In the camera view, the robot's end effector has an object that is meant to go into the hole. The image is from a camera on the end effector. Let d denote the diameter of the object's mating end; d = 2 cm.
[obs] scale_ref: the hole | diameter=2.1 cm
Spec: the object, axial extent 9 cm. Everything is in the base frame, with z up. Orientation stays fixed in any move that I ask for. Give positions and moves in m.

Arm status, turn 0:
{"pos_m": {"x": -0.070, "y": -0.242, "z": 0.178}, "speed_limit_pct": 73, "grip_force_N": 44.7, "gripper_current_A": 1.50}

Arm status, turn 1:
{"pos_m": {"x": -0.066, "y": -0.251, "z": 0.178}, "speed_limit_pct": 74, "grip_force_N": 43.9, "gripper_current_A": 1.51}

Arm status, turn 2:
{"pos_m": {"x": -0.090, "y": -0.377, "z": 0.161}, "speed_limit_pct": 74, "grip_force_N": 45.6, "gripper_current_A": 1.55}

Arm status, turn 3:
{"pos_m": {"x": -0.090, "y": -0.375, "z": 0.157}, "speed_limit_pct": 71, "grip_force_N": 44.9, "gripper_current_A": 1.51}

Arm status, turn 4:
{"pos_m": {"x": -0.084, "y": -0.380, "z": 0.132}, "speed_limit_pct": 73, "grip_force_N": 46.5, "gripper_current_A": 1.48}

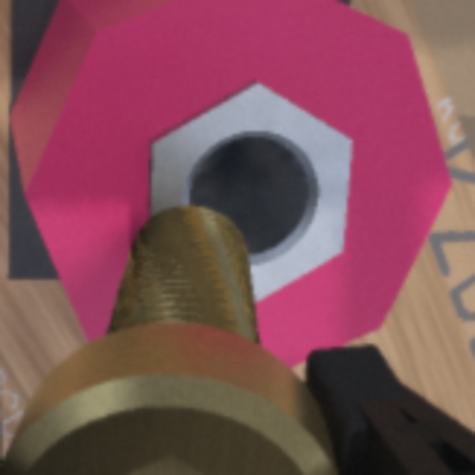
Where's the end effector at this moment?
{"x": -0.084, "y": -0.380, "z": 0.132}
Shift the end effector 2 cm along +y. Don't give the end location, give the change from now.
{"x": 0.000, "y": 0.020, "z": 0.000}
